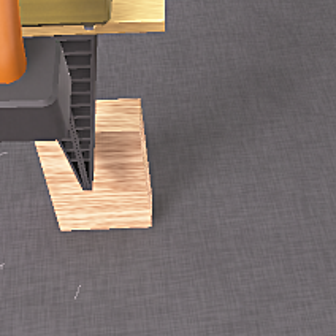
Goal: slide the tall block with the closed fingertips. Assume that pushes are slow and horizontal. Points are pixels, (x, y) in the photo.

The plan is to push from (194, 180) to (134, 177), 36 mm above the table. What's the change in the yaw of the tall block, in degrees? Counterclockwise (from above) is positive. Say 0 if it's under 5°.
0
